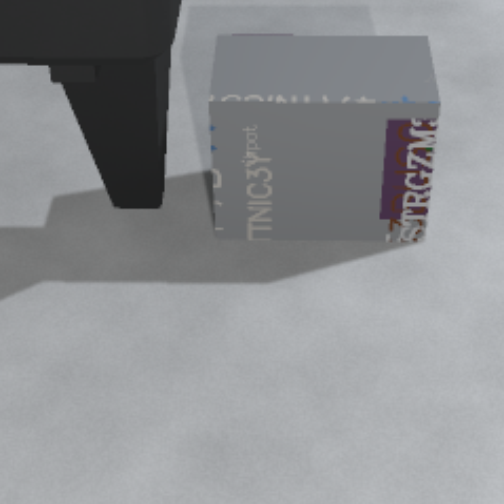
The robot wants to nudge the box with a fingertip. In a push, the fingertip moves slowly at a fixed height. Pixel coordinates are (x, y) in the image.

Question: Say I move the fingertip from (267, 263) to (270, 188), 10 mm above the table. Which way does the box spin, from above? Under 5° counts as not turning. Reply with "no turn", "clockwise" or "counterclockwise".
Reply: clockwise
